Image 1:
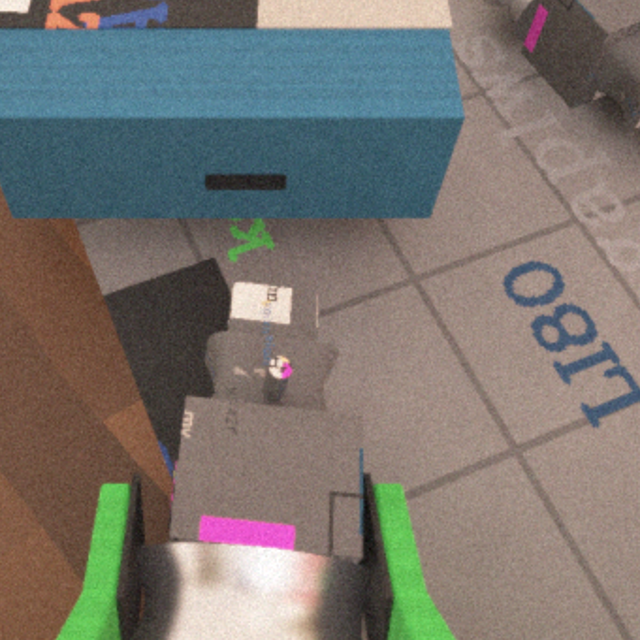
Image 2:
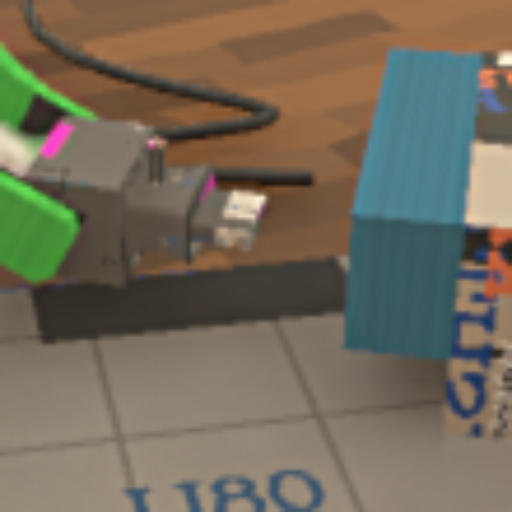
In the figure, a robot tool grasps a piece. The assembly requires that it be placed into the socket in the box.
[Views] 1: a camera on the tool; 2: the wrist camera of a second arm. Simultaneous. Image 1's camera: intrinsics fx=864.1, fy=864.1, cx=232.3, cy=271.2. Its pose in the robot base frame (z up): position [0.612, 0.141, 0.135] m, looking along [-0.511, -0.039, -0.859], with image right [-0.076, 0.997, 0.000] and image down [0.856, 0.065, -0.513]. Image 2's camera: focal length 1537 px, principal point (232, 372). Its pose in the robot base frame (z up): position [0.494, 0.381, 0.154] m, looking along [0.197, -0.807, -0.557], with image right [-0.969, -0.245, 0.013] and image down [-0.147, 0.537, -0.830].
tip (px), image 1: (274, 292)
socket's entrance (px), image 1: (245, 182)
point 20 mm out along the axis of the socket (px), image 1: (246, 292)
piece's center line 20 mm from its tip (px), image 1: (266, 418)
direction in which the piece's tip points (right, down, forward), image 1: [0.08, -0.85, 0.51]
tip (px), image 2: (257, 222)
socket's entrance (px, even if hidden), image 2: (365, 209)
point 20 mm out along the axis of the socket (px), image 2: (255, 199)
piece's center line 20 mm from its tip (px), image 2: (151, 207)
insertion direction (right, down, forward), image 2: [0.99, 0.11, -0.14]
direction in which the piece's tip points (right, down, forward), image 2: [0.97, 0.15, -0.20]
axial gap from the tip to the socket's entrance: 18.8 mm
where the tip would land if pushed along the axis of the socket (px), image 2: (362, 232)
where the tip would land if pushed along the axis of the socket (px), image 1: (271, 190)
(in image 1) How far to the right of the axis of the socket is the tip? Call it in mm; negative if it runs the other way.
4.2
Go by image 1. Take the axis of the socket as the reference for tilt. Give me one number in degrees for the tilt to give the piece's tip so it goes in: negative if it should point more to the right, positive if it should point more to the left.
+5°
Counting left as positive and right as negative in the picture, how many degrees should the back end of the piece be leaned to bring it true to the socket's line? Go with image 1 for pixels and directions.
-5°
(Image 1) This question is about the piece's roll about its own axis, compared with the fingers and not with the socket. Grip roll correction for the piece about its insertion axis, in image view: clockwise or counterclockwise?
counterclockwise
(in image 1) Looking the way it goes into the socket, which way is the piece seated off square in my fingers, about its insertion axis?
Clockwise
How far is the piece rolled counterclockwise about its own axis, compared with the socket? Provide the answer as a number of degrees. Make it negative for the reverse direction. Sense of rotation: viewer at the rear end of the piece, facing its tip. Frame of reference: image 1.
-5
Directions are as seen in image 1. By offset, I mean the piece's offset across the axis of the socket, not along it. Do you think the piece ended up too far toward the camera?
No
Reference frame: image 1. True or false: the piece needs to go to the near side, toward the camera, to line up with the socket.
True
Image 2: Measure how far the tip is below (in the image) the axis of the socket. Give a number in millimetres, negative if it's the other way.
4.0
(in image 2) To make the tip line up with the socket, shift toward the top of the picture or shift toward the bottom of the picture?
up
